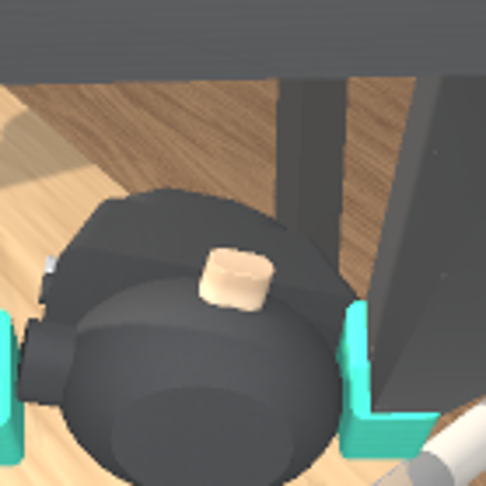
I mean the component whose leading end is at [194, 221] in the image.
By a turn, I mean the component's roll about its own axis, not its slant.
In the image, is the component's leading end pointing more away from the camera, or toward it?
Away

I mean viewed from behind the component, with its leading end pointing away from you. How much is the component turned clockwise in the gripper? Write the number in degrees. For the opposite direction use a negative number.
+14.6

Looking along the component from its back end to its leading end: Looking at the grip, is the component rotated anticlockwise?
No

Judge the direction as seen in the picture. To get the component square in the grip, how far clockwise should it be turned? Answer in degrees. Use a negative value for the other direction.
-14.6
